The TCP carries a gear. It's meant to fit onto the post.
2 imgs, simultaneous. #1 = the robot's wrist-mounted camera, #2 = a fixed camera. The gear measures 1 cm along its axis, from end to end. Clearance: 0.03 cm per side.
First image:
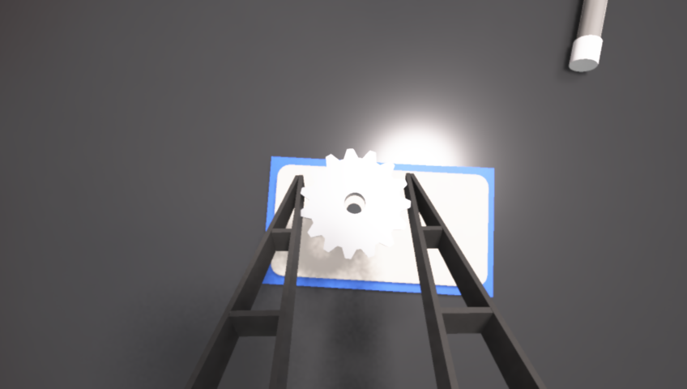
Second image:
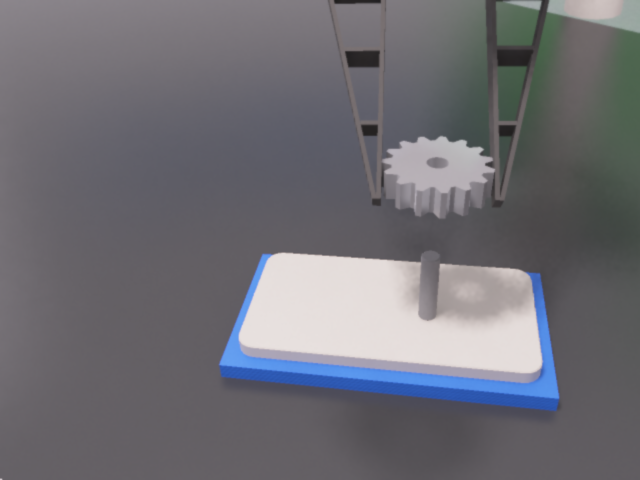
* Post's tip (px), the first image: (353, 210)
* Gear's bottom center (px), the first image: (354, 205)
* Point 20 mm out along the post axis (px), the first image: (354, 206)
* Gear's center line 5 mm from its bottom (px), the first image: (354, 204)
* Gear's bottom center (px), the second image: (435, 187)
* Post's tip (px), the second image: (430, 255)
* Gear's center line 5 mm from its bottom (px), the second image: (436, 174)
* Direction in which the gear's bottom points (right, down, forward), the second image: [0.04, 0.81, 0.58]
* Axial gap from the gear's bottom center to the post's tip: 29.3 mm
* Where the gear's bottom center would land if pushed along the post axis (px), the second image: (431, 254)
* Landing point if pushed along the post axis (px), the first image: (353, 212)
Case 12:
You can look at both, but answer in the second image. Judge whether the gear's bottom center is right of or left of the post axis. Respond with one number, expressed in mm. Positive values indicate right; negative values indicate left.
0.2
